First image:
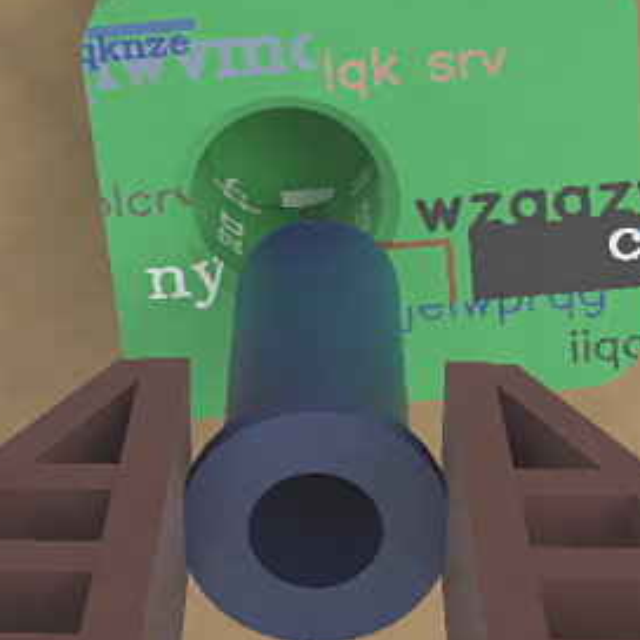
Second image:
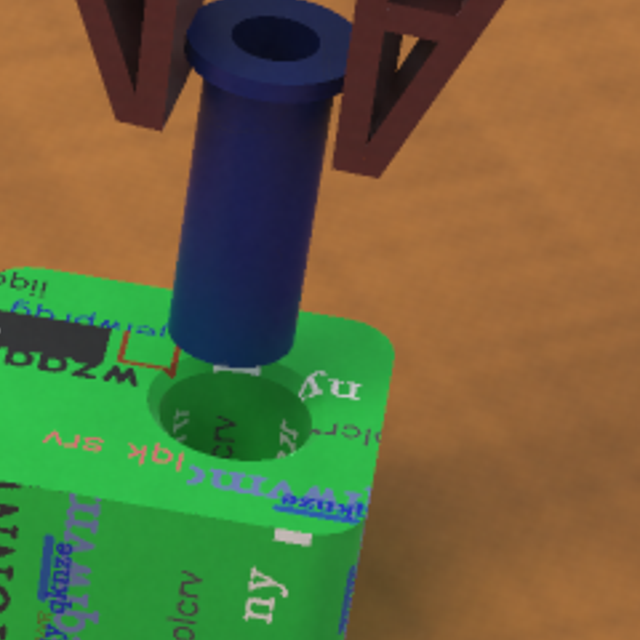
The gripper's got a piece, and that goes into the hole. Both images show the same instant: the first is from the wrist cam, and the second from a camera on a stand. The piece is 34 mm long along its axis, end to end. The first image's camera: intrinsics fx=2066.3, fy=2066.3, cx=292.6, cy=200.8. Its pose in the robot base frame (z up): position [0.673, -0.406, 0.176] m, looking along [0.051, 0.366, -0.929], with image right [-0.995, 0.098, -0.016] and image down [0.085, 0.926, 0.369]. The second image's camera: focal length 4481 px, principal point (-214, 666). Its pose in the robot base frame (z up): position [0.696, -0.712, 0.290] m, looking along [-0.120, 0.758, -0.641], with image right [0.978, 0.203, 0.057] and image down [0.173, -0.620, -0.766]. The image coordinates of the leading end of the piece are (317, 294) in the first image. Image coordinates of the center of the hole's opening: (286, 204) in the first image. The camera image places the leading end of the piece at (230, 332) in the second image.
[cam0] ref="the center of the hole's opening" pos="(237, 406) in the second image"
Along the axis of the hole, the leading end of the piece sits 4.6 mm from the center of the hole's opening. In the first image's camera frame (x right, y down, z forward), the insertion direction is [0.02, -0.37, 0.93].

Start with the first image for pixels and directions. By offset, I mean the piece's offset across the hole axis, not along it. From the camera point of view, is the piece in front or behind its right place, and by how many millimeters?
Behind, 6 mm

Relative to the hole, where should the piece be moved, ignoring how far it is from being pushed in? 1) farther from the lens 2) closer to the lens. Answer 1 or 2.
2

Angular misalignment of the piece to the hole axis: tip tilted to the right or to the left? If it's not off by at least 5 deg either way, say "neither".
neither

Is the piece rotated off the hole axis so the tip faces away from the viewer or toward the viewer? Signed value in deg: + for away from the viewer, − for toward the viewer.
-2.1

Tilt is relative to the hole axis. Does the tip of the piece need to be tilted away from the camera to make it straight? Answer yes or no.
yes
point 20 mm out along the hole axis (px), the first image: (281, 309)
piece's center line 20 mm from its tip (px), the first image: (316, 421)
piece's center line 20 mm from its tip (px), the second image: (256, 162)
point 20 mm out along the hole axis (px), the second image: (261, 241)
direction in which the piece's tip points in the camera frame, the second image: [-0.07, 0.79, 0.61]
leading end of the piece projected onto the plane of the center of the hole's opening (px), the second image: (225, 369)
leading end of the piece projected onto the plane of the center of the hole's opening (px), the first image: (318, 270)
